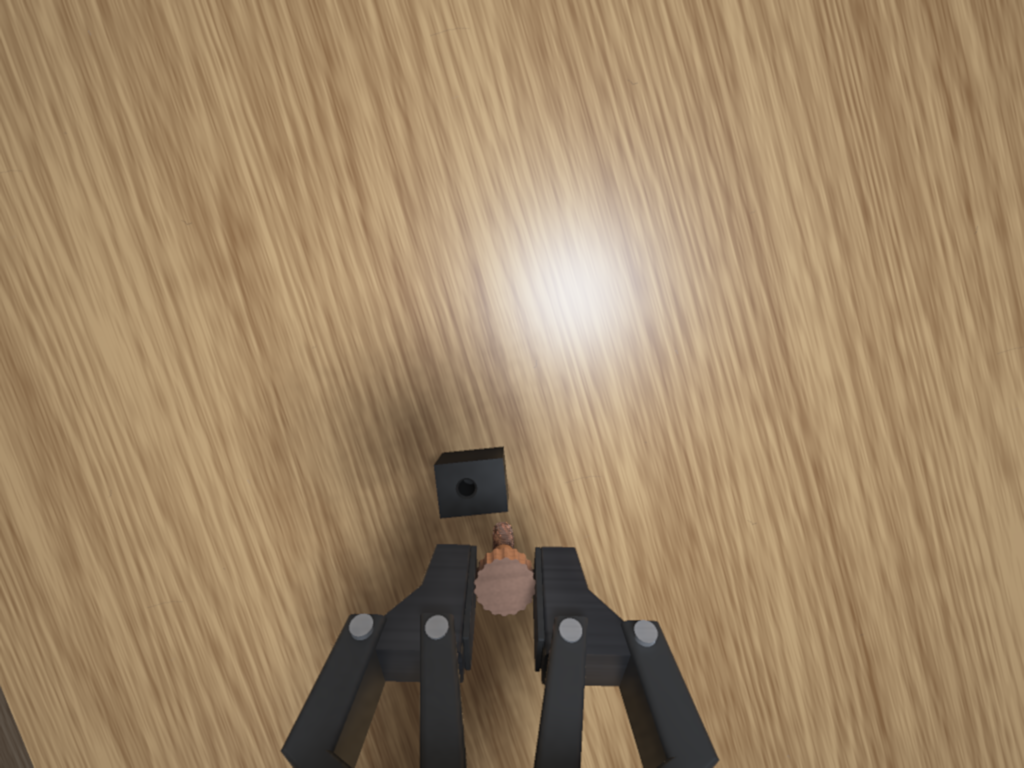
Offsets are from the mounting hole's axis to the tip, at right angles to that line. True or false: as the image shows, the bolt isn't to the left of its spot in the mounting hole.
True
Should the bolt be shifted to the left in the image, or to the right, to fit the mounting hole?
It should be shifted to the left.
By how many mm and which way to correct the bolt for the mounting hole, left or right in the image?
14.3 mm left
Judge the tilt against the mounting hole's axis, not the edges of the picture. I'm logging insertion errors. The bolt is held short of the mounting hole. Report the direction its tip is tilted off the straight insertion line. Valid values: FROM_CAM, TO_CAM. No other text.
TO_CAM
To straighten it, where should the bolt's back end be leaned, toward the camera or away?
It should be leaned toward the camera.
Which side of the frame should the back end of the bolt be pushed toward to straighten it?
Left
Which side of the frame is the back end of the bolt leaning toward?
Right
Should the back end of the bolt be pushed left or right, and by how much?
Left, 3°
